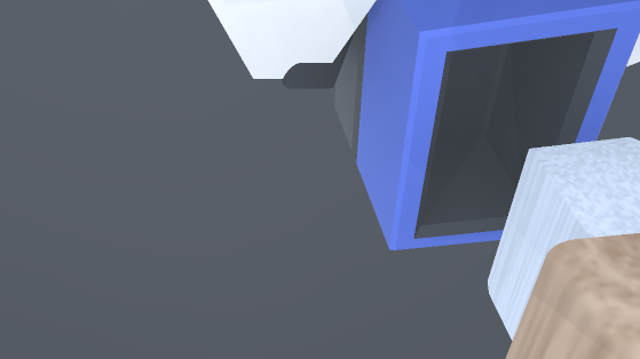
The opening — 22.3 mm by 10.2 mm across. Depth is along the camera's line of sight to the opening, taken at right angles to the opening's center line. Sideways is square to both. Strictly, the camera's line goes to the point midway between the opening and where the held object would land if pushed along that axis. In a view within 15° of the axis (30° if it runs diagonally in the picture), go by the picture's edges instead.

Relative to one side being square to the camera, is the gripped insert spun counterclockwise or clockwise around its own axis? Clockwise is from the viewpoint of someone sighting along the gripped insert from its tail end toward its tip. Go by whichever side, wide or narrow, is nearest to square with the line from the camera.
Clockwise
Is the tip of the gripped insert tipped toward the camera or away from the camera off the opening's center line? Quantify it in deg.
0°
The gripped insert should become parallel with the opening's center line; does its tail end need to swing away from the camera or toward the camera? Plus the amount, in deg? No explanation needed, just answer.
0°
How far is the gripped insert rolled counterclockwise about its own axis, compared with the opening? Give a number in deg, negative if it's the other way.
0
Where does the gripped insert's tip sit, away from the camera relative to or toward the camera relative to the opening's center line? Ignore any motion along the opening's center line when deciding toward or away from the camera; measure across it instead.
Away
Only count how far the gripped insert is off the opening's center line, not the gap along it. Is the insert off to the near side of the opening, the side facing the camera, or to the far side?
far
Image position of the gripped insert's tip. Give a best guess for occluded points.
[550, 217]
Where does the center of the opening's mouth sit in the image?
[500, 148]
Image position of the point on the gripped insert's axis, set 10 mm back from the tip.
[618, 325]
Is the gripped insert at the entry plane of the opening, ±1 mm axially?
No
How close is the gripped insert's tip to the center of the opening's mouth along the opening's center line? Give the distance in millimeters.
4 mm
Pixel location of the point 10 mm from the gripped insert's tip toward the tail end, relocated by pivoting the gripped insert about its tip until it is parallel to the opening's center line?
[618, 325]
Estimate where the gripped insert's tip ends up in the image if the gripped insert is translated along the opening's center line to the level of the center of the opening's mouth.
[527, 180]
